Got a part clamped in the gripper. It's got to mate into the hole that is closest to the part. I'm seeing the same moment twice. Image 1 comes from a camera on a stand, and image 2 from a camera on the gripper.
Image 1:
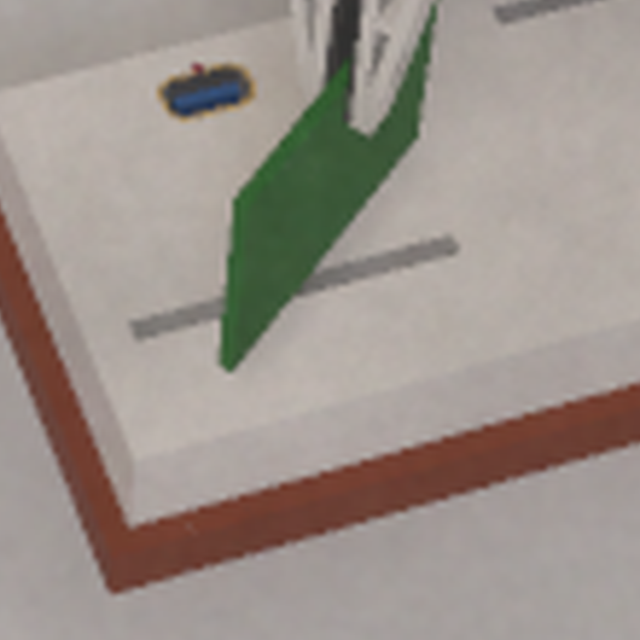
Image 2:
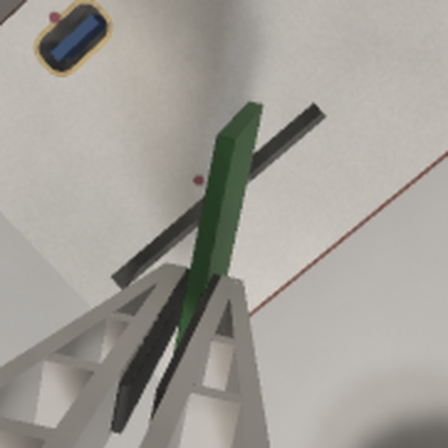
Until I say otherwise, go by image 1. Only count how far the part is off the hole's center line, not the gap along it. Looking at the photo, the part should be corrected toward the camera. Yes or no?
No
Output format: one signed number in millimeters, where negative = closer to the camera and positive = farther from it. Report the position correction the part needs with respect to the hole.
6
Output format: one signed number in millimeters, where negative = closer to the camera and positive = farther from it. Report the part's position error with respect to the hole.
-6
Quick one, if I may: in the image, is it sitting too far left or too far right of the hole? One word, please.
right
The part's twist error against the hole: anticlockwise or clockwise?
The twist error is anticlockwise.
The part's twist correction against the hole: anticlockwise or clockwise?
The twist correction is clockwise.
